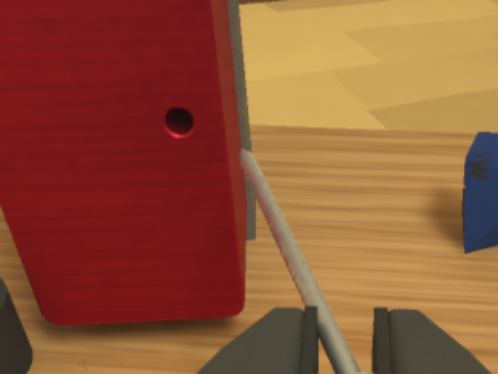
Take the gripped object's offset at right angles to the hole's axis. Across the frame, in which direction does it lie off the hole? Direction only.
right
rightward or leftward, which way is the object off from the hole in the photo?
rightward
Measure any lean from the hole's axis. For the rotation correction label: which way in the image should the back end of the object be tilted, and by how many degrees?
Left, 11°
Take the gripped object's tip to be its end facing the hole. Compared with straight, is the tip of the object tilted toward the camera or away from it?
The tip is tilted 4° away from the camera.
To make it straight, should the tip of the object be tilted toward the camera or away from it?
The tip should be tilted 4° toward the camera.
